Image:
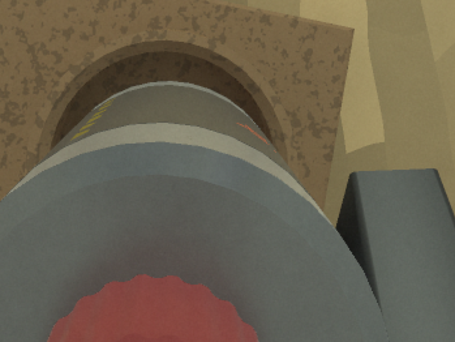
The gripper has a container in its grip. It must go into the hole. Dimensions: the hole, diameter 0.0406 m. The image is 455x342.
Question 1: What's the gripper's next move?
It's lined up and straight, so slide it straight in.
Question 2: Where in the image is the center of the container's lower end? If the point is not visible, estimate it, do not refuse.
(167, 198)
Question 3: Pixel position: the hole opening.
(162, 169)
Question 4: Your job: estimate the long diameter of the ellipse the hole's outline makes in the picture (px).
242
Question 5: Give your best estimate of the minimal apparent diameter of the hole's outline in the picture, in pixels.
229
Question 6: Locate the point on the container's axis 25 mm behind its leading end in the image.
(164, 238)
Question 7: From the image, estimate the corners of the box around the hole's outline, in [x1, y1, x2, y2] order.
[47, 52, 276, 292]
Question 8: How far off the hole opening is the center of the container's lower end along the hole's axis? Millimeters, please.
Hard to tell when looking along the axis: roughly 17 to 34 mm. A side view would help.
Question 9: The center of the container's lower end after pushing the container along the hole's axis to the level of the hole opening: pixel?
(168, 174)
